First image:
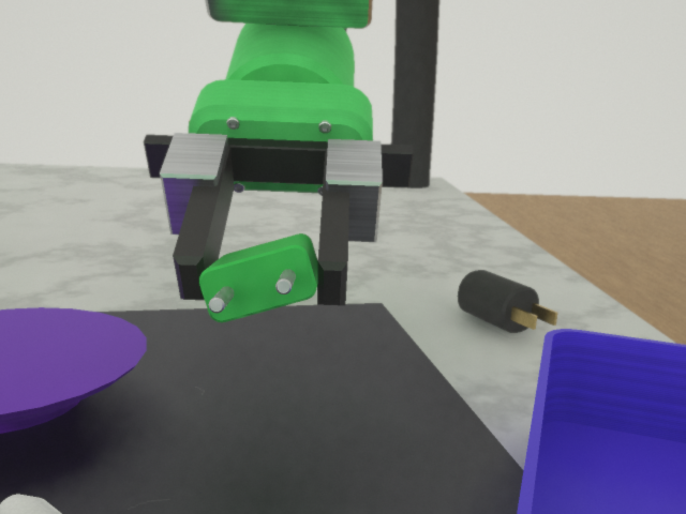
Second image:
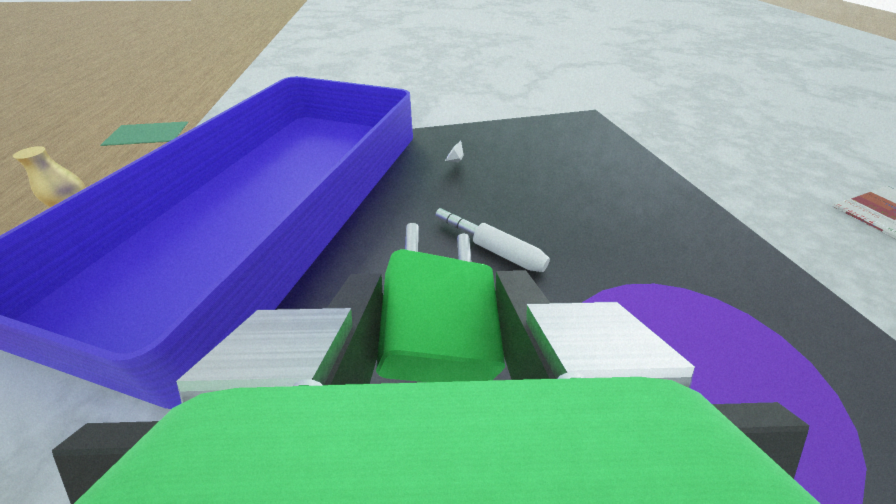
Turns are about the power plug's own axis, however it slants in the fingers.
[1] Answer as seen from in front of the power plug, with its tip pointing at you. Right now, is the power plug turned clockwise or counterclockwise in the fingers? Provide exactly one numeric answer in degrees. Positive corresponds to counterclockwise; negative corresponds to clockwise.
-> 18
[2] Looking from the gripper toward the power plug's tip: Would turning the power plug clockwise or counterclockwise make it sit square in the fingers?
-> Counterclockwise
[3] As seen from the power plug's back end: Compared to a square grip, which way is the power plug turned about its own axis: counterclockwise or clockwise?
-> Clockwise
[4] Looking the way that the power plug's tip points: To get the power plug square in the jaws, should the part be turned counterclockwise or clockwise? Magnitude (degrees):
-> Counterclockwise, 18°
